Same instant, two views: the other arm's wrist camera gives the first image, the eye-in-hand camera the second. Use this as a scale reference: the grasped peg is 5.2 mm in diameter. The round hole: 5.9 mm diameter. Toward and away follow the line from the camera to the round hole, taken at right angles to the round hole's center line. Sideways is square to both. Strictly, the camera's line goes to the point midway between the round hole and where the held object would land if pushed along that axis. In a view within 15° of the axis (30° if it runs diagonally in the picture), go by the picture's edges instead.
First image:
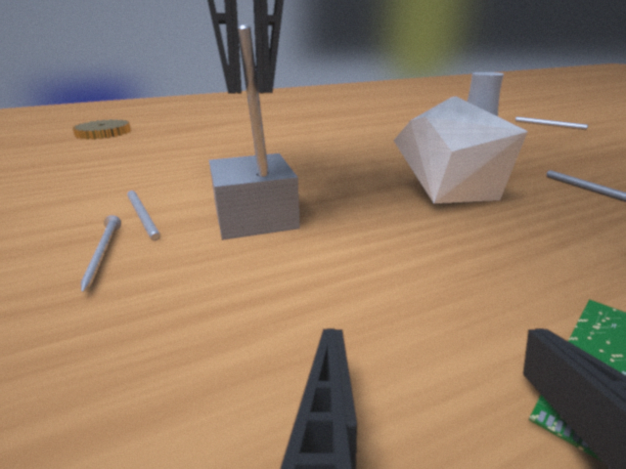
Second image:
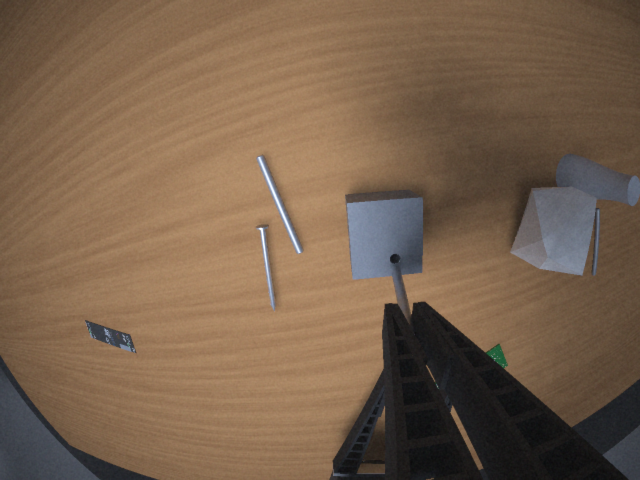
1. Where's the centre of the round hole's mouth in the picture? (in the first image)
(262, 174)
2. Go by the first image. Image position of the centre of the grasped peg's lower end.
(263, 175)
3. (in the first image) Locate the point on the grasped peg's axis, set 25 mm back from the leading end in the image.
(257, 125)
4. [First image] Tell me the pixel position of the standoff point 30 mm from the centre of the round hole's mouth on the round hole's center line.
(257, 112)
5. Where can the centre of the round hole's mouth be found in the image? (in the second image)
(395, 258)
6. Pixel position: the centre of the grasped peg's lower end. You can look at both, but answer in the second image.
(395, 269)
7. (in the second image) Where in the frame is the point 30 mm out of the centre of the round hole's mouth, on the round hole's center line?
(408, 284)
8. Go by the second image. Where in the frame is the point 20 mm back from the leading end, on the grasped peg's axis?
(400, 291)
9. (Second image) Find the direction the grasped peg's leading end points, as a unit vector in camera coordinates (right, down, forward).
[0.10, -0.44, 0.89]
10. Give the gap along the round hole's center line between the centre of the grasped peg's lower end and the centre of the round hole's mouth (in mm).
1.3
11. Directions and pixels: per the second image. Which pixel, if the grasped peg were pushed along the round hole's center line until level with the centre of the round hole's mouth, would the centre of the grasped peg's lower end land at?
(395, 268)
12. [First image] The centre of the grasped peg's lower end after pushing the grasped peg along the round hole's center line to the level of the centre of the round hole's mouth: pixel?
(263, 177)
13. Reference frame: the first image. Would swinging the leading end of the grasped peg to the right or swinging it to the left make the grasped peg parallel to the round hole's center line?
Left
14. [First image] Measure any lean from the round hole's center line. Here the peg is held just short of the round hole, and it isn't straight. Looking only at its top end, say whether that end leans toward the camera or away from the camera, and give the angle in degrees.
Toward the camera, 9°
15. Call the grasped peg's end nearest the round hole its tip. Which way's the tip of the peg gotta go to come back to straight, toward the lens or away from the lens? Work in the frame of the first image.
Toward
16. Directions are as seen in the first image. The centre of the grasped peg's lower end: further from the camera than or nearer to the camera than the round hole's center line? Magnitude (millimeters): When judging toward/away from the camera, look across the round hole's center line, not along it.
5.5 mm nearer
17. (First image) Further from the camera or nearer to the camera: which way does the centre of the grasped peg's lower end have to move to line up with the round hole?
Further
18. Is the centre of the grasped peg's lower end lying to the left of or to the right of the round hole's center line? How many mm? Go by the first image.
0.8 mm right
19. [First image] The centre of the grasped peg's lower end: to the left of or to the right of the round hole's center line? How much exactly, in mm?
0.8 mm right
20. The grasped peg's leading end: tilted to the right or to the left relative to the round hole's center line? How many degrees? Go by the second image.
7° right
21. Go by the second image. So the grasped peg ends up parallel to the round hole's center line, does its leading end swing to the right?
No
